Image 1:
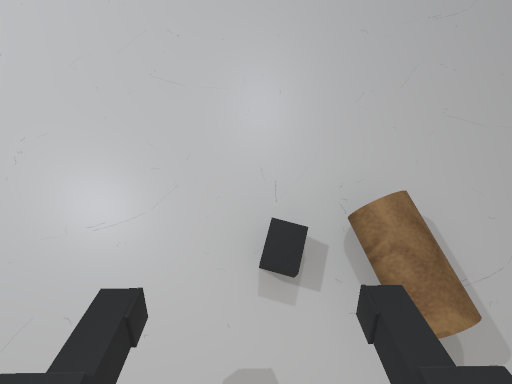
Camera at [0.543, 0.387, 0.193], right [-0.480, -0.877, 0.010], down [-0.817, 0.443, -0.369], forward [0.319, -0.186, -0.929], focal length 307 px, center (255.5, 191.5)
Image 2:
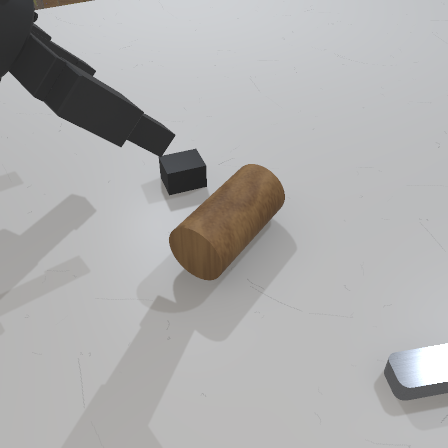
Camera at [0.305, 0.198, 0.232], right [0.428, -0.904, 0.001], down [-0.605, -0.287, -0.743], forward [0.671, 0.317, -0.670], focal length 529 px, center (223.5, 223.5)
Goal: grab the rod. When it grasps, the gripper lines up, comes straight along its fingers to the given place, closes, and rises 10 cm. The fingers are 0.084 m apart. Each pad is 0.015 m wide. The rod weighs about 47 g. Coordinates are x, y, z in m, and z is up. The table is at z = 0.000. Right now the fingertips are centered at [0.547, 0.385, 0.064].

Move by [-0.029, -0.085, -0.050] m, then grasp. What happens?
It's held firmly, and lifts cleanly.
